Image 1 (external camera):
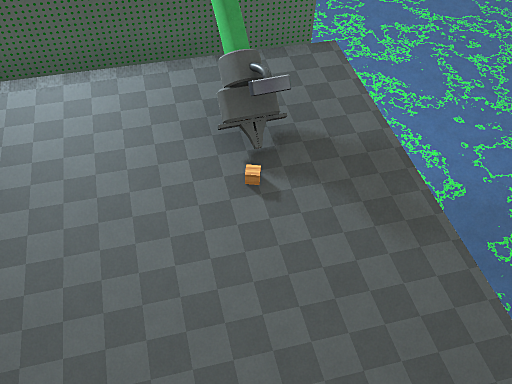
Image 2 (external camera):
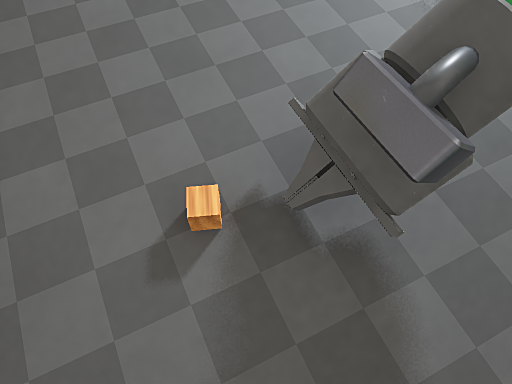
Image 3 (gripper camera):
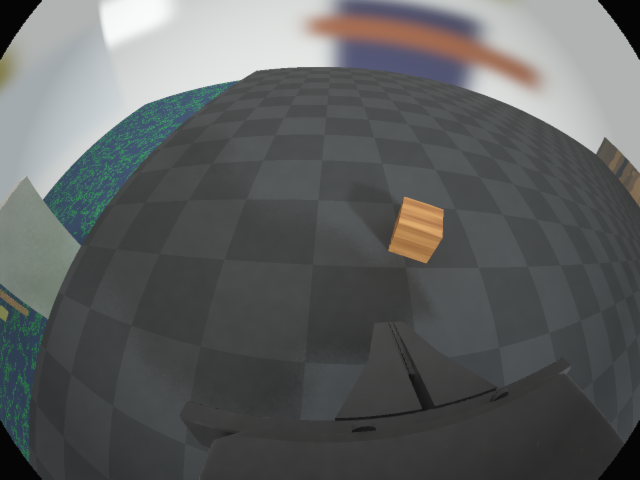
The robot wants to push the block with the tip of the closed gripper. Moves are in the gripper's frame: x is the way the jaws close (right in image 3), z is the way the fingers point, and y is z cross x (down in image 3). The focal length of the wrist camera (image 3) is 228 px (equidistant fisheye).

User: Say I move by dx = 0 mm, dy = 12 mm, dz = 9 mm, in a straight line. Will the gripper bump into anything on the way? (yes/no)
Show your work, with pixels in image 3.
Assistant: Path of the gripper's tip: (386, 333) to (377, 342)
Height above the table: 12 mm to -3 mm
After 8 mm, a finger hits the table at (382, 348).
Answer: yes
